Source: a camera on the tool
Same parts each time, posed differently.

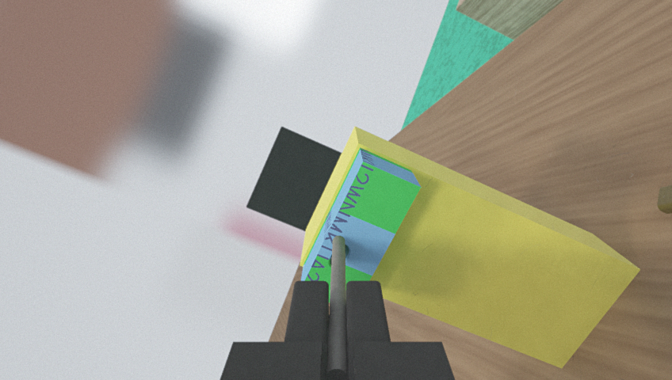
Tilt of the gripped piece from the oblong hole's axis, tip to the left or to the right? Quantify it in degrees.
1° right

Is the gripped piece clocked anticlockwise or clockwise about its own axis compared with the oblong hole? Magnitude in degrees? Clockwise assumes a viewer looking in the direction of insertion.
24° anticlockwise

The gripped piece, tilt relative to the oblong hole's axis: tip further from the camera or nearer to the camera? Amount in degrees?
0°

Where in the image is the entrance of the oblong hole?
(339, 256)

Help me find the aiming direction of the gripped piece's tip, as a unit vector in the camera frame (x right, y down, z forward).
[0.01, -0.34, 0.94]

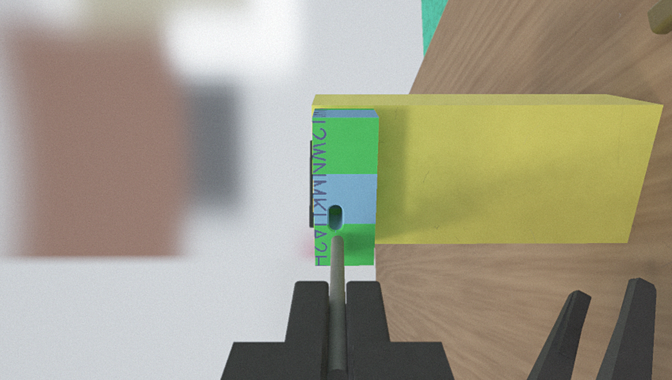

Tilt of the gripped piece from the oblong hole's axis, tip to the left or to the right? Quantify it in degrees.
0°

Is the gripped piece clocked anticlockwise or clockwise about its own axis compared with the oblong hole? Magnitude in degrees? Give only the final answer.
0°

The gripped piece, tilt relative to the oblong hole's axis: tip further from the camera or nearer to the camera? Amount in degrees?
0°

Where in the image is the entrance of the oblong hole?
(335, 218)

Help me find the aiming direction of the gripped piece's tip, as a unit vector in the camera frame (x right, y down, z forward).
[0.00, -0.34, 0.94]

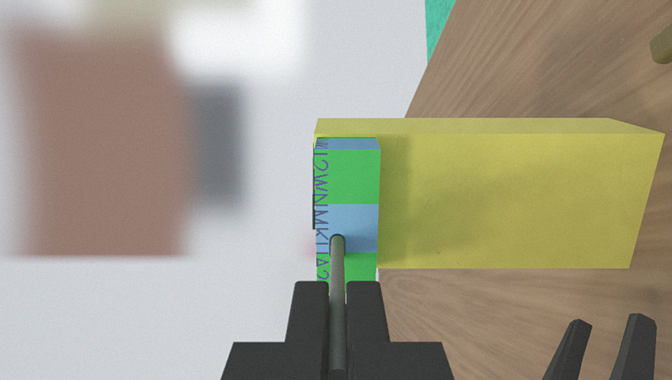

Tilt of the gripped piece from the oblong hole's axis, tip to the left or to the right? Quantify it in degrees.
0°

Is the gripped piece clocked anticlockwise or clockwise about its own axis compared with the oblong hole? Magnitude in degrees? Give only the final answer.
0°

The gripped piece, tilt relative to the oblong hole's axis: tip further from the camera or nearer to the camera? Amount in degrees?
0°

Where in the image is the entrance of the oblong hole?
(337, 246)

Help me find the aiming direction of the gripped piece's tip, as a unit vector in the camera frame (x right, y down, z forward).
[0.00, -0.34, 0.94]

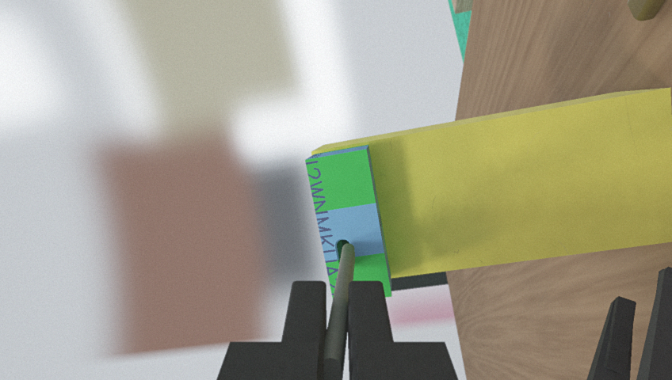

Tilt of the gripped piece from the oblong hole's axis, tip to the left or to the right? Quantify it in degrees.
2° left

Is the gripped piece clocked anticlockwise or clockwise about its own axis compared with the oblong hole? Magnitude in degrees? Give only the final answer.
9° clockwise

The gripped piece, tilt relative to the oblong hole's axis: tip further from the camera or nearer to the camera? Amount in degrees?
3° nearer

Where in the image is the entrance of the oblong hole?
(344, 252)

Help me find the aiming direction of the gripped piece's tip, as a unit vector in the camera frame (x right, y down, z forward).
[0.08, -0.26, 0.96]

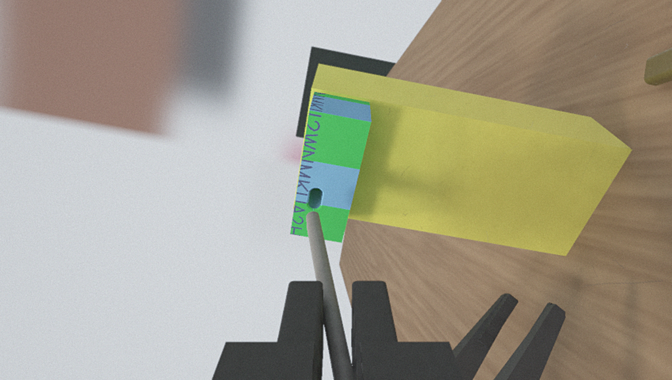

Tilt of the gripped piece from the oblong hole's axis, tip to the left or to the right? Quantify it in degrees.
13° left

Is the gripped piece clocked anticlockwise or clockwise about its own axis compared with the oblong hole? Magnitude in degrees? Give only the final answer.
11° anticlockwise

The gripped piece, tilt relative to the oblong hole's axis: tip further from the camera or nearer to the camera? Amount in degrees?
3° nearer

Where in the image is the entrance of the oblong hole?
(315, 199)

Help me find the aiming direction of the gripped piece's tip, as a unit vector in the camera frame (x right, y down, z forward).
[-0.17, -0.59, 0.79]

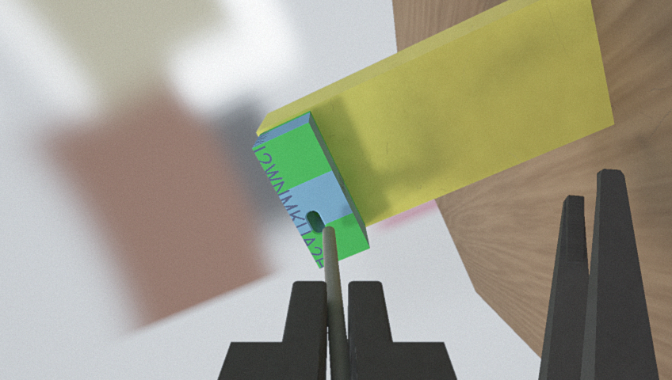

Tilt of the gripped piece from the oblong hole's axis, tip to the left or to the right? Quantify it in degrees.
2° left

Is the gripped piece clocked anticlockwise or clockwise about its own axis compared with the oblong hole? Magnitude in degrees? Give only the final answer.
24° clockwise

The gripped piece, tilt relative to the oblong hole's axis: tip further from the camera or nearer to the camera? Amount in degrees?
3° nearer

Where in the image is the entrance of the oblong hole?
(316, 222)

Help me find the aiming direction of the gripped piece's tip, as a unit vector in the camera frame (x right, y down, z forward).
[-0.06, -0.44, 0.90]

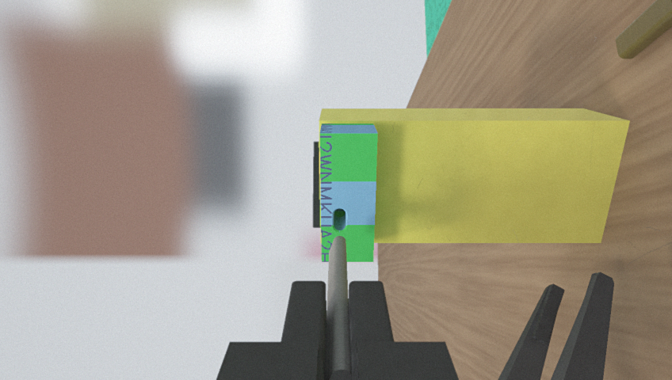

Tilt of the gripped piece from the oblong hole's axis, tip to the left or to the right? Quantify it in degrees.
0°

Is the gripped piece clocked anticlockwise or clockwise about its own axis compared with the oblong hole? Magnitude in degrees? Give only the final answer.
19° clockwise

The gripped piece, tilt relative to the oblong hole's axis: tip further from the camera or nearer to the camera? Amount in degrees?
0°

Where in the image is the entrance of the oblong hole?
(339, 220)

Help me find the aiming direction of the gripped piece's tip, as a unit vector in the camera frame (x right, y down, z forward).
[0.00, -0.34, 0.94]

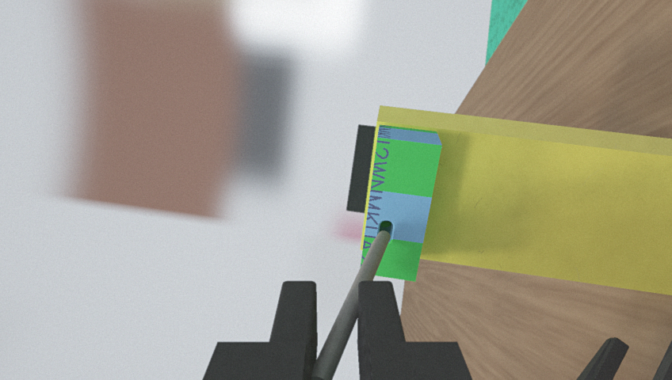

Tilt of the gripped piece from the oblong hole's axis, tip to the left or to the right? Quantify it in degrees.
11° right

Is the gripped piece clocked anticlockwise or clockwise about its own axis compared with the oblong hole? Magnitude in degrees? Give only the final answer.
21° clockwise

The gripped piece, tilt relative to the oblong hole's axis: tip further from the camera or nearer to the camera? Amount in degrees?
3° nearer

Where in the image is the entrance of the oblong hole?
(385, 232)

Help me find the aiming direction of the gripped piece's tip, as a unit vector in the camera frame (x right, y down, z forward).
[0.31, -0.41, 0.86]
